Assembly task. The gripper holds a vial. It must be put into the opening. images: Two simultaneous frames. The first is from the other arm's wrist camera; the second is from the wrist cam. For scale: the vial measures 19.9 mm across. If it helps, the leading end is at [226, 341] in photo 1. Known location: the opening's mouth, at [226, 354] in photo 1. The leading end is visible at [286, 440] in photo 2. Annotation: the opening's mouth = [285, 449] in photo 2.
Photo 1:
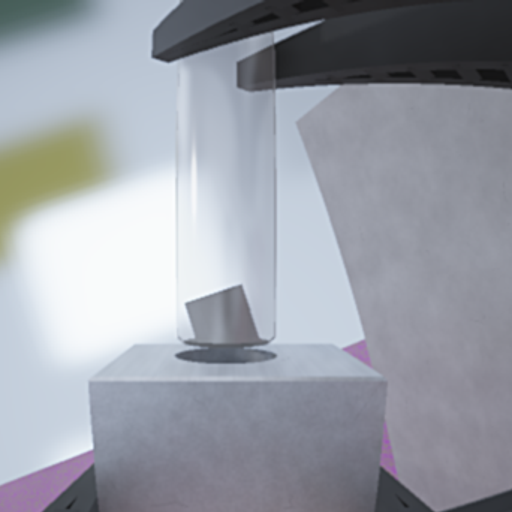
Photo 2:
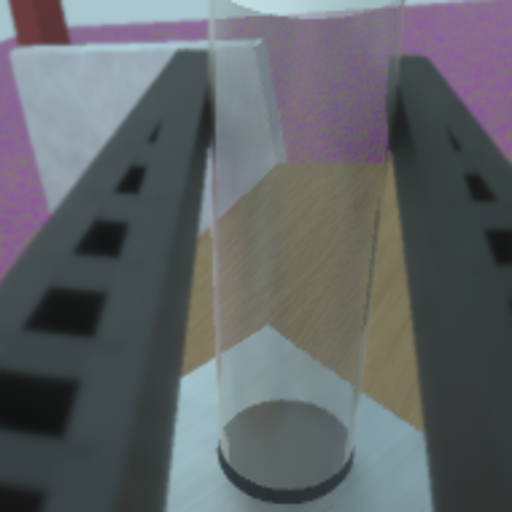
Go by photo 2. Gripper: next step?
It's lined up and straight, so push it straight in.
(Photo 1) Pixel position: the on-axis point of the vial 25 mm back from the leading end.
[226, 215]
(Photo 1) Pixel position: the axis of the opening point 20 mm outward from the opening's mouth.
[226, 254]
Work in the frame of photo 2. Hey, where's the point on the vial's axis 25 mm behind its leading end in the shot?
[291, 333]
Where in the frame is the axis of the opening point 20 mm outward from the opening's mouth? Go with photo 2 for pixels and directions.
[289, 369]
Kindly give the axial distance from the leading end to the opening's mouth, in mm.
2.7
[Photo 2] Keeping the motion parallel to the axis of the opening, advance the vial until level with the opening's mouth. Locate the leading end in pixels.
[285, 449]
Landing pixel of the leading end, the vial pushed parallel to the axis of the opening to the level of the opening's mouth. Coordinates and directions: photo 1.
[226, 354]
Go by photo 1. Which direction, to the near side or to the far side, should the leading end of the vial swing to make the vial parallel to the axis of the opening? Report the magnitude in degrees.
0°
